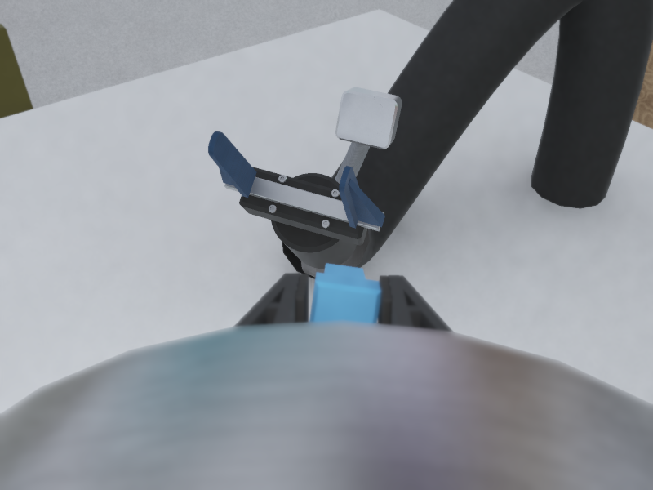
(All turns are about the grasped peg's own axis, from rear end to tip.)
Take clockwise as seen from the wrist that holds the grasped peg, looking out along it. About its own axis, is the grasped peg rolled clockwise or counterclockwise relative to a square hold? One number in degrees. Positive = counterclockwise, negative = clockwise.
-7
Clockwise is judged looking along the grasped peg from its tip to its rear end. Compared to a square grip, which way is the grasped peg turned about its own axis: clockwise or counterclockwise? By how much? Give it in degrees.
7° counterclockwise
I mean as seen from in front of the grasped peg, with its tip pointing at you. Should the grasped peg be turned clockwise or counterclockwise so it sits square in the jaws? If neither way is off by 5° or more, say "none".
Clockwise
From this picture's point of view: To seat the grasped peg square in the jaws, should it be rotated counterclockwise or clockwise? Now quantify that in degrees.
7° counterclockwise
